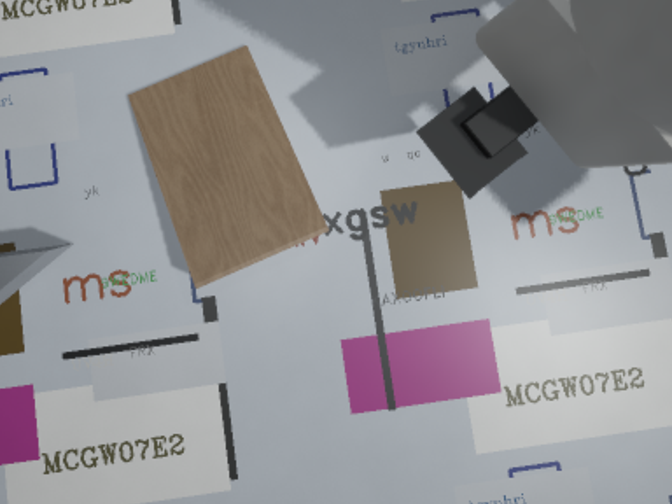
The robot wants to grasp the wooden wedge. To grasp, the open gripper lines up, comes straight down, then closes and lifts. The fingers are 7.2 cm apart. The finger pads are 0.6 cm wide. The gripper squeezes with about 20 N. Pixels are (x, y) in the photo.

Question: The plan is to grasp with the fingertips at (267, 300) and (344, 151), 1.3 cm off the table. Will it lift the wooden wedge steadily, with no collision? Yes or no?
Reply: No
